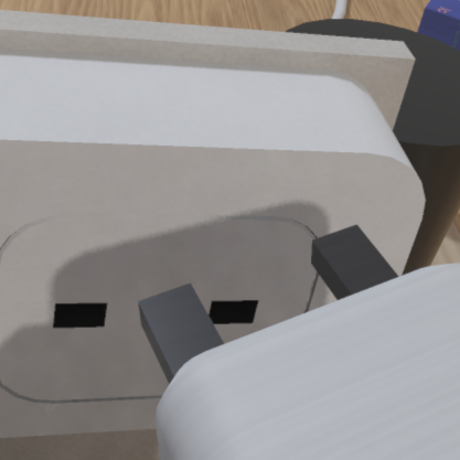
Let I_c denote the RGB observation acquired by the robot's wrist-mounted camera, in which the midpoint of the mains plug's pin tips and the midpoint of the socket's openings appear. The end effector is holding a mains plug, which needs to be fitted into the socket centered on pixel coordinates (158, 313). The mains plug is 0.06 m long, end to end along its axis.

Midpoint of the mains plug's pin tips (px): (251,270)
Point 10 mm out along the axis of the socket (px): (166,367)
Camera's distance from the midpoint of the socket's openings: 13.2 cm
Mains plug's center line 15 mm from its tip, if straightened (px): (279,367)
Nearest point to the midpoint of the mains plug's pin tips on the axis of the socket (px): (171,398)
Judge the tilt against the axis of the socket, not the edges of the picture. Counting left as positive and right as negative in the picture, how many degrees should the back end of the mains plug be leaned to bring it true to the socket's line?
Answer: 13°
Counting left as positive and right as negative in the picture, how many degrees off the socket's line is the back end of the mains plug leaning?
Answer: -13°
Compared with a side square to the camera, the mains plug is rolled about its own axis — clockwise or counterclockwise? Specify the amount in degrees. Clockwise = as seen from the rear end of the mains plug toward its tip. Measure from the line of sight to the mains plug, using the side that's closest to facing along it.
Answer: 21° clockwise
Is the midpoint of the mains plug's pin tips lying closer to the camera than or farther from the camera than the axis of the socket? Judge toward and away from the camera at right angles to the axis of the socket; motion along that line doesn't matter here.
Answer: Closer
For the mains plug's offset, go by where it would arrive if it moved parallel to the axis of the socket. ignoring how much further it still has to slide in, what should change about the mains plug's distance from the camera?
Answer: make it farther
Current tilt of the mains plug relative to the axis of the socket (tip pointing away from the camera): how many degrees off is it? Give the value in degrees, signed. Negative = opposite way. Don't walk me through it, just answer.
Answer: -4
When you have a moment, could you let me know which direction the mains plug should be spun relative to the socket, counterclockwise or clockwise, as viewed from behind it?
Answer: Clockwise
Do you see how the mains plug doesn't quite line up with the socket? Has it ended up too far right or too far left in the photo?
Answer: It's ended up too far right.
